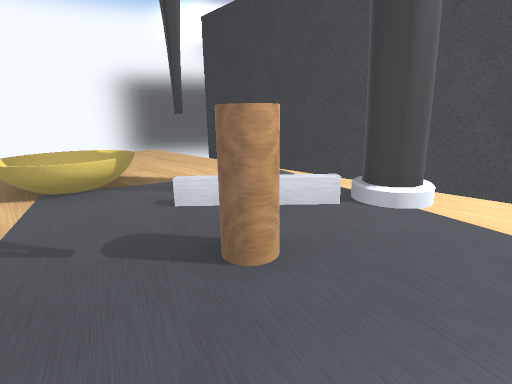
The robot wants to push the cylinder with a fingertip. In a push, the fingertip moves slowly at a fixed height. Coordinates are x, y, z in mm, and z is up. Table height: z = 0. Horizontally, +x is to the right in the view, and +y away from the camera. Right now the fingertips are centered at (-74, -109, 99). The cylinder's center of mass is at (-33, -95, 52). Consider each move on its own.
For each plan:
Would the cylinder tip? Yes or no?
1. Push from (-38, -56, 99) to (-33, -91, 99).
Yes
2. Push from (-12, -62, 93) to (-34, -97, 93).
Yes
